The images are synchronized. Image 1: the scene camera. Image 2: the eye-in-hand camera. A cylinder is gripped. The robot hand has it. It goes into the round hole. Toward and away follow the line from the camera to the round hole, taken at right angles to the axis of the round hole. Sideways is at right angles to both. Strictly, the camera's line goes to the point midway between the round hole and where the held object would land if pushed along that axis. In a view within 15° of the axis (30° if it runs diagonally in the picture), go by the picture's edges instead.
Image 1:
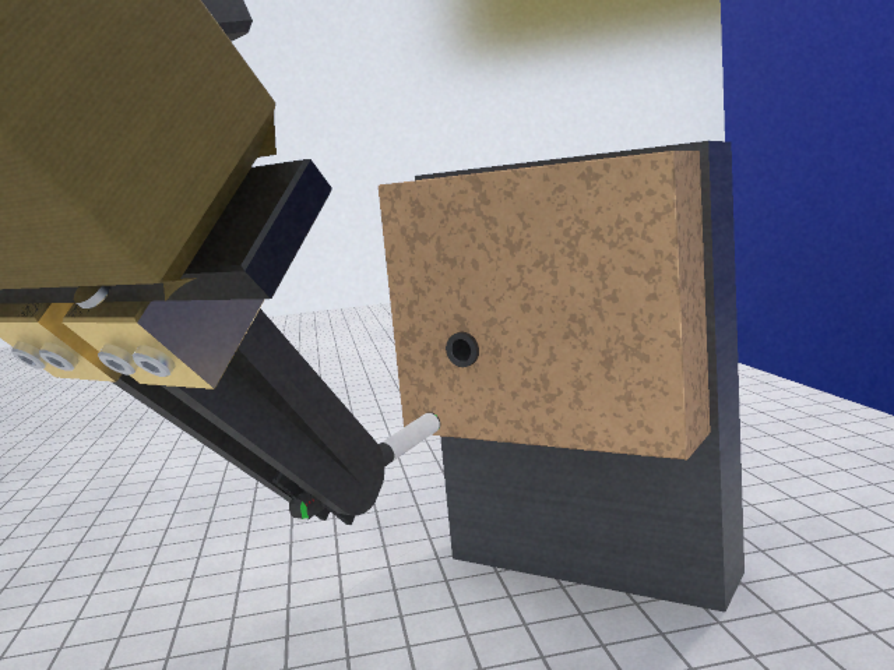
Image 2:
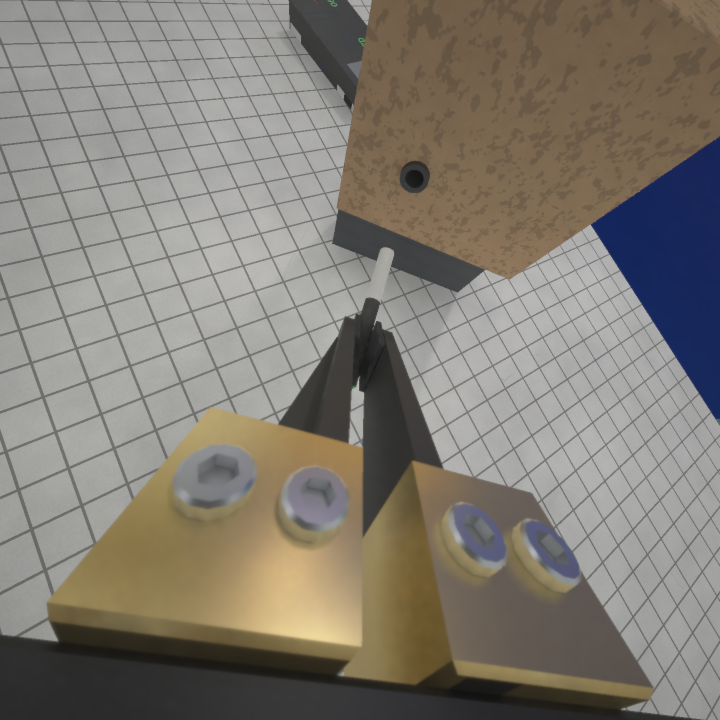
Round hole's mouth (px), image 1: (460, 350)
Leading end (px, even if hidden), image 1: (433, 420)
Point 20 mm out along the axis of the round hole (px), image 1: (419, 367)
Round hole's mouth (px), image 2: (414, 179)
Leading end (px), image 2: (388, 249)
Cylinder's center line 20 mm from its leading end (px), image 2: (373, 298)
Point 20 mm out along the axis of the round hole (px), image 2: (400, 228)
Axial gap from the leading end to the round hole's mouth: 16.3 mm
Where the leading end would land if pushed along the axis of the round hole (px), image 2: (397, 214)
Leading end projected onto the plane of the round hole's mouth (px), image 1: (465, 403)
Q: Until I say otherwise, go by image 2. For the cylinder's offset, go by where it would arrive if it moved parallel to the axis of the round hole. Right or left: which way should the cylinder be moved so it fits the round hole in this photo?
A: right
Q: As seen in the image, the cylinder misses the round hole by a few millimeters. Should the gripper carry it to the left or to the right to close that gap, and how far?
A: To the right, 2.3 mm
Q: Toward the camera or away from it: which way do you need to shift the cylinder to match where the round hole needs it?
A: Toward
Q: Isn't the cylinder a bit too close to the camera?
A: No
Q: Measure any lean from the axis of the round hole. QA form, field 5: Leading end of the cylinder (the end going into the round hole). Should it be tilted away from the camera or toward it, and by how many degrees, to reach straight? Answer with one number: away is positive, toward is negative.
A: 4.3°
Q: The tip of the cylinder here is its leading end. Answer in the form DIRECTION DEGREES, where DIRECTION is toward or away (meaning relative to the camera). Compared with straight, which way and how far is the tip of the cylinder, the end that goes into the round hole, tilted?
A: toward 4.3
